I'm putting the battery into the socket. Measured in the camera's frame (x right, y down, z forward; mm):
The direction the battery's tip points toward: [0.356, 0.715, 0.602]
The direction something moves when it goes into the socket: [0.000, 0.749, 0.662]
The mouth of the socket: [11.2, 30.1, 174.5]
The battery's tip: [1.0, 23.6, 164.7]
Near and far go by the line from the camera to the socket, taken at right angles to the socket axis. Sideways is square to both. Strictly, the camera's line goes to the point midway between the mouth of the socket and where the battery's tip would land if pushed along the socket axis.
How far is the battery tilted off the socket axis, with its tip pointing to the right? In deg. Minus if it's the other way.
21

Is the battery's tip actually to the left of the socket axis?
Yes

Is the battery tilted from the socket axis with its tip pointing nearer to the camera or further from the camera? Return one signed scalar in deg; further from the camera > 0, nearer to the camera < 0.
0

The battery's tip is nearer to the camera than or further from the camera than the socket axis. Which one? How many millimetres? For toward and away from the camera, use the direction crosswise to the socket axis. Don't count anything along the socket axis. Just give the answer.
3.6 mm nearer
